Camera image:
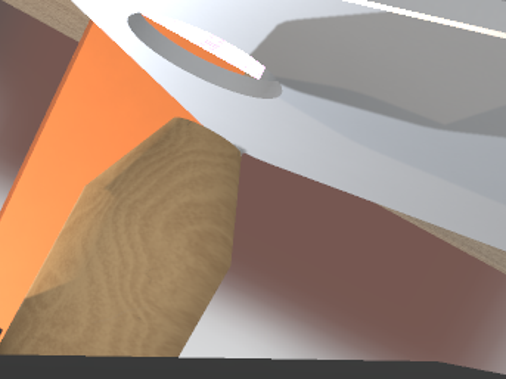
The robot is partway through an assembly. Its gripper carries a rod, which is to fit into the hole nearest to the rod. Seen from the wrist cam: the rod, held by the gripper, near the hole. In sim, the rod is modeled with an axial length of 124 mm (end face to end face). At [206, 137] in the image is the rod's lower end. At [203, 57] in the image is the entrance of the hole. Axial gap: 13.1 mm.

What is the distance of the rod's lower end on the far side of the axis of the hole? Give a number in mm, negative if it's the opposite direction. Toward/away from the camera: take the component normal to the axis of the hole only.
-2
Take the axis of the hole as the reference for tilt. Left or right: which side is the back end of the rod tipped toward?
Left
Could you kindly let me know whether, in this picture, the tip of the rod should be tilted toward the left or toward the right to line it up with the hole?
The tip should be tilted toward the left.
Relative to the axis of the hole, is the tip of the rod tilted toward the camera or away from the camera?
away
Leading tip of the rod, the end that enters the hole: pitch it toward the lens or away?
Toward the lens
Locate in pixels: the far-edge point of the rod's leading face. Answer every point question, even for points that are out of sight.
[202, 143]
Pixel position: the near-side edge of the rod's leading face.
[211, 130]
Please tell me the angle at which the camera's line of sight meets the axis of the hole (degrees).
76
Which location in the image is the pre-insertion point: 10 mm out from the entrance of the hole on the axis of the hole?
[179, 107]
